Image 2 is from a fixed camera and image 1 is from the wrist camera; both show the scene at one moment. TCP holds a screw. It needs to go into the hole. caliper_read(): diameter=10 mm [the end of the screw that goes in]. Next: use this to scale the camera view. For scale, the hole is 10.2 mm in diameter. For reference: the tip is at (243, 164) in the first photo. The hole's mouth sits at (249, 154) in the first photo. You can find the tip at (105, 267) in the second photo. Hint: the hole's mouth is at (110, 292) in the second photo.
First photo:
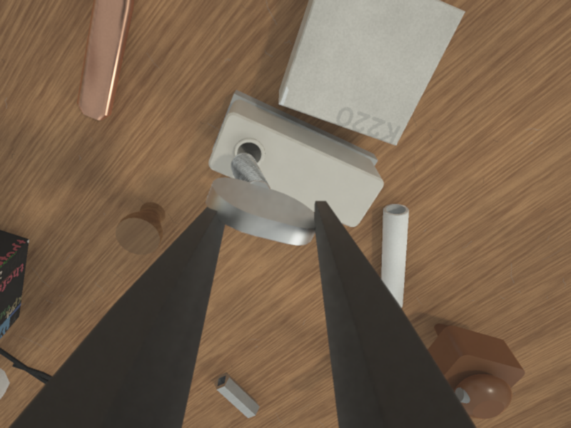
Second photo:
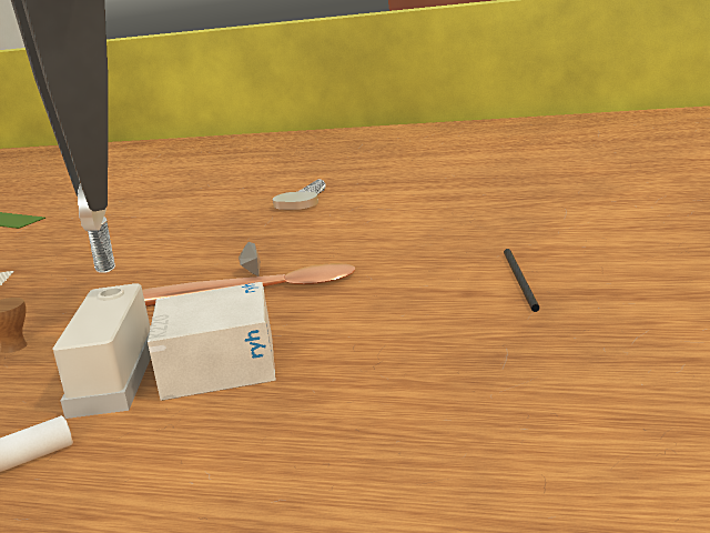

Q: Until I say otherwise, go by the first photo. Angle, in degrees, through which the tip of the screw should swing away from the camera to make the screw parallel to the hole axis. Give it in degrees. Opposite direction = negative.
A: -4

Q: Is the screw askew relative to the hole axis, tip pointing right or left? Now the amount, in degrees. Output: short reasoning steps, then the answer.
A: Tip at (243, 164)
50 mm back along its center line: (273, 230)
If it were straight, that would be at (226, 233)
The difference has a component of 44.8 px right
At about 3.7 px/mm, that's 44.8 / 3.7 = 12.1 mm
Its back end leans asin(12.1 / 50) = 14° that way, so its tip points left
Answer: left, 14°
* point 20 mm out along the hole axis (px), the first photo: (245, 172)
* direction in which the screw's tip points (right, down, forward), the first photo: [-0.25, -0.47, 0.84]
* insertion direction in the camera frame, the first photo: [0.00, -0.49, 0.87]
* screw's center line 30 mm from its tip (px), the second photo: (95, 215)
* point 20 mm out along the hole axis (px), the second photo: (101, 254)
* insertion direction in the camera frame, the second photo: [0.13, 0.93, 0.33]
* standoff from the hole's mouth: 12.6 mm
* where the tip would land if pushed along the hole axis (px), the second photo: (110, 291)
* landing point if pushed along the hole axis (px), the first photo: (246, 153)
